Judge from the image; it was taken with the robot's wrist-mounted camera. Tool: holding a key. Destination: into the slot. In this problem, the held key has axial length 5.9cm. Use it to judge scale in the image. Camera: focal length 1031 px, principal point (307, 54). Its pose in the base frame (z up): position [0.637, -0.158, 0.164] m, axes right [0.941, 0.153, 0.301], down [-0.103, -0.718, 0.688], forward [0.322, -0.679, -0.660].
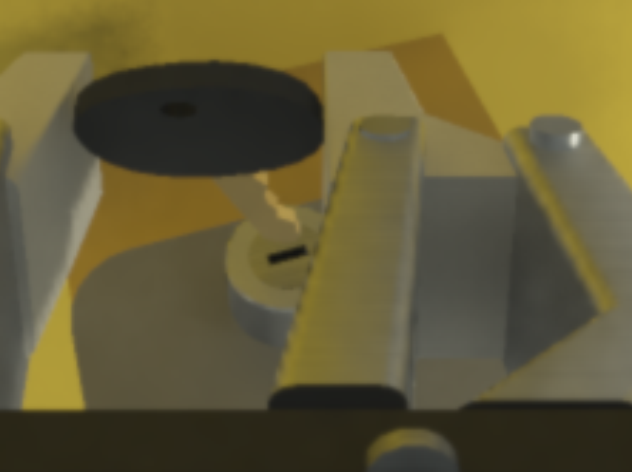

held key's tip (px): (288, 236)
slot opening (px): (287, 255)
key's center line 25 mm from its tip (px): (248, 184)
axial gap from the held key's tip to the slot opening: 7.0 mm
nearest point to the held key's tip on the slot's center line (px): (286, 229)
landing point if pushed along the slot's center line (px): (289, 262)
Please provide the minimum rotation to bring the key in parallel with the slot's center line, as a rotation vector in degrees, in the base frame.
[-14, -2, -16]
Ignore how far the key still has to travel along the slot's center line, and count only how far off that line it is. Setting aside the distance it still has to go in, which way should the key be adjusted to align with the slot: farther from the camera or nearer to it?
Farther
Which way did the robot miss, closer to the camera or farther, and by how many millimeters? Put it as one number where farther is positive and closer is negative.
-1.3 mm
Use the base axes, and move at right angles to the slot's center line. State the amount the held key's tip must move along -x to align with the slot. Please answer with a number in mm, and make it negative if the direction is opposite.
-0.1
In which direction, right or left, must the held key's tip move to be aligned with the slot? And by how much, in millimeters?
0.3 mm left
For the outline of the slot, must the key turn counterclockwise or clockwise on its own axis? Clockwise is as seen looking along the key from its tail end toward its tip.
counterclockwise
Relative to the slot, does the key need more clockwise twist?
No.
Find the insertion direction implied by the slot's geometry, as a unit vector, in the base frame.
[0.16, -0.99, 0.00]
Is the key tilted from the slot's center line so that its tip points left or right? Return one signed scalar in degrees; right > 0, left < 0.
12
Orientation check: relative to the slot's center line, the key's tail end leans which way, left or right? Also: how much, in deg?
12° left
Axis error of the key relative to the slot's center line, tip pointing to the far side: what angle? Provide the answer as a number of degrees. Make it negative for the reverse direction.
18
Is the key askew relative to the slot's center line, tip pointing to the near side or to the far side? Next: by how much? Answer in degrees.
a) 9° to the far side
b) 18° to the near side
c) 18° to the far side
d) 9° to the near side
c
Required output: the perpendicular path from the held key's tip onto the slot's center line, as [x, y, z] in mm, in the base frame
[0.1, 0.0, -1.3]
